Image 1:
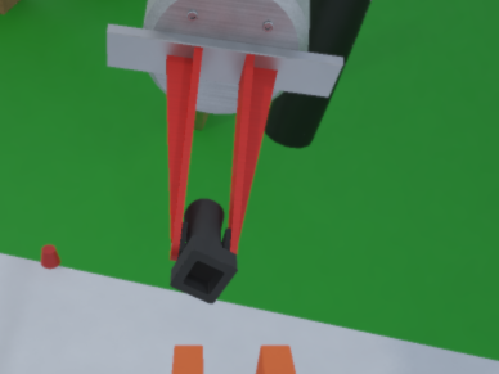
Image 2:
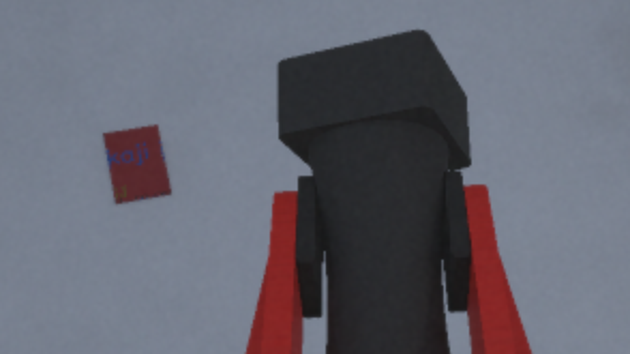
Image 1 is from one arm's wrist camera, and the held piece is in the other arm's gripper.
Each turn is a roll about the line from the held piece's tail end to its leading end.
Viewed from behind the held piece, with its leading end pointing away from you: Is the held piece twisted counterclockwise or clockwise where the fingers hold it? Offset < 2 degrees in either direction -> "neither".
Counterclockwise

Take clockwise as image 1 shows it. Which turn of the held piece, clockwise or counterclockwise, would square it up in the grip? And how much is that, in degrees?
20 degrees counterclockwise
